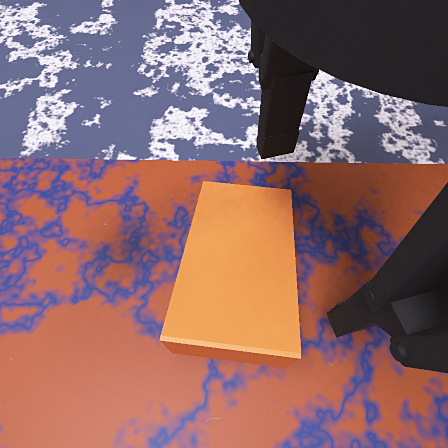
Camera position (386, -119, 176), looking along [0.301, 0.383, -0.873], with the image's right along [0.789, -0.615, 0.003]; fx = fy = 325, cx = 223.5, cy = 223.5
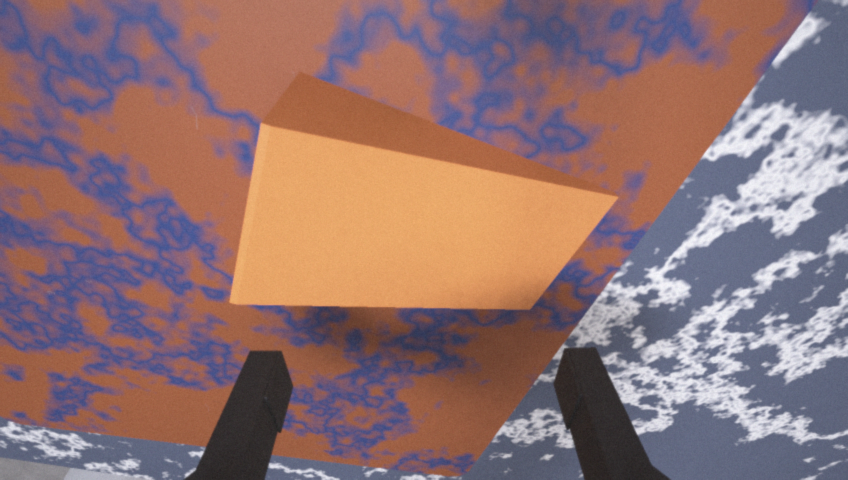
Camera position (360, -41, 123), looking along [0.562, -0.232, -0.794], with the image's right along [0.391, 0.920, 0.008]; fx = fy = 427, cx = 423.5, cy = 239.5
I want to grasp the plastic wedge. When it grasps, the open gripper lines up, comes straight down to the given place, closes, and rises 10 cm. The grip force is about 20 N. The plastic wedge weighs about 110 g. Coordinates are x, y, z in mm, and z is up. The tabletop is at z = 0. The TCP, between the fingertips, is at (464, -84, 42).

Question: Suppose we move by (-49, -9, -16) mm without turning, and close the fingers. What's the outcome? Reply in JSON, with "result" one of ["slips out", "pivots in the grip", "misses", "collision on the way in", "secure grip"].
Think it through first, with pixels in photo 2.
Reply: Open fingertips: (175, 231) and (473, 229)
Their height above the table: 26 mm
Way in: clear.
The fingers overlap it by 11 mm from their tips.
They meet a corner or a slope.
That's too steep for friction to hold.
Answer: {"result": "slips out"}
